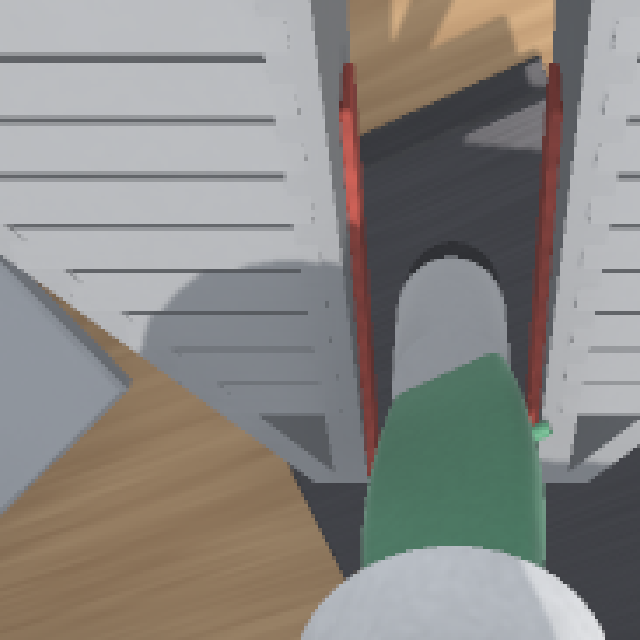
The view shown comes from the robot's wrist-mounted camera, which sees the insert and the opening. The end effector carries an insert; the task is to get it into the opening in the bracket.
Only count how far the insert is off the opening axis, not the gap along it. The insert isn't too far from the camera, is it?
No, it isn't.
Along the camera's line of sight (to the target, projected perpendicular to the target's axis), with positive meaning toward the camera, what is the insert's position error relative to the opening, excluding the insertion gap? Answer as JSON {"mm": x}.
{"mm": 5.2}
